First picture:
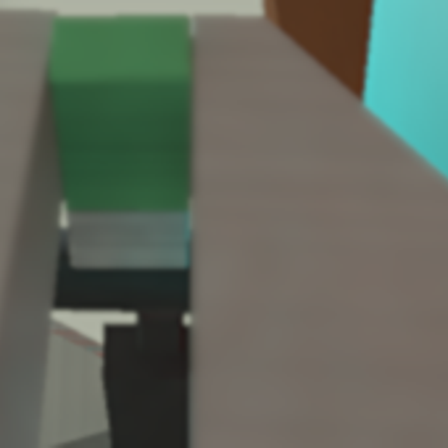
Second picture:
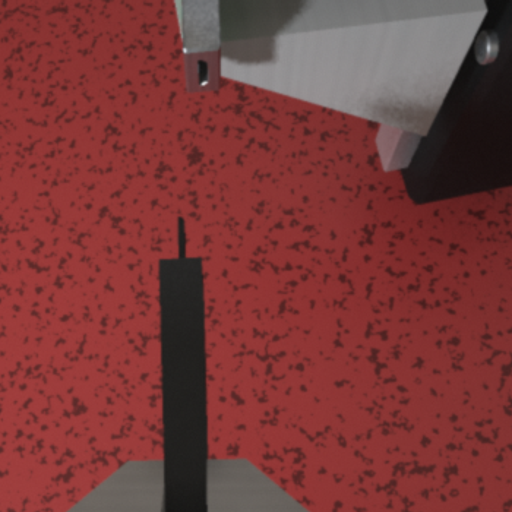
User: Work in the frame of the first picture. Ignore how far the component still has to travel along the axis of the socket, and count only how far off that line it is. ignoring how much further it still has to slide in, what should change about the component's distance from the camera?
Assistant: make it closer
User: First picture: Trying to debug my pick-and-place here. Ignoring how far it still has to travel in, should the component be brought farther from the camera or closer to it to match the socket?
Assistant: Closer
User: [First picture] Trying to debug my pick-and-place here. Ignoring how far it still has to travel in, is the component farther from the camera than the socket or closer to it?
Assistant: Farther
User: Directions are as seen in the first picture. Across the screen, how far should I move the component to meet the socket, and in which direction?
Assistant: 2.4 mm to the left
